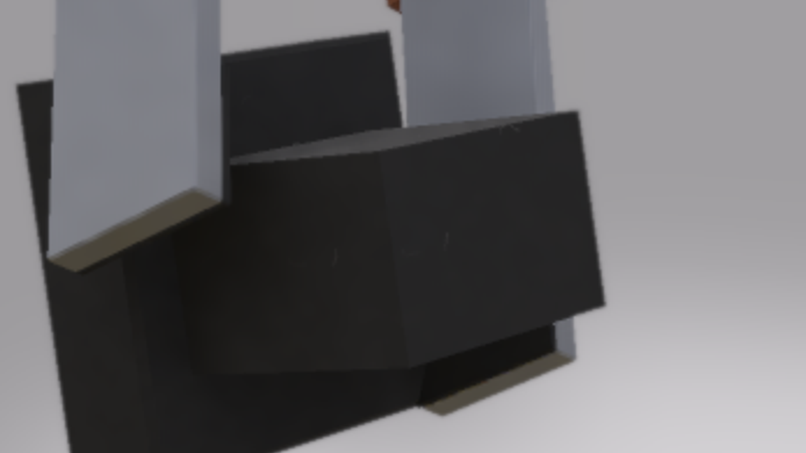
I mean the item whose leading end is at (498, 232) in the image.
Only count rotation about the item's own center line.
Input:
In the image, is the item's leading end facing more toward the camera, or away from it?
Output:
toward
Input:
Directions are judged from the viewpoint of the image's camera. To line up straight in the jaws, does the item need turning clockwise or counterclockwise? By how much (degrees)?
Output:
28 degrees clockwise
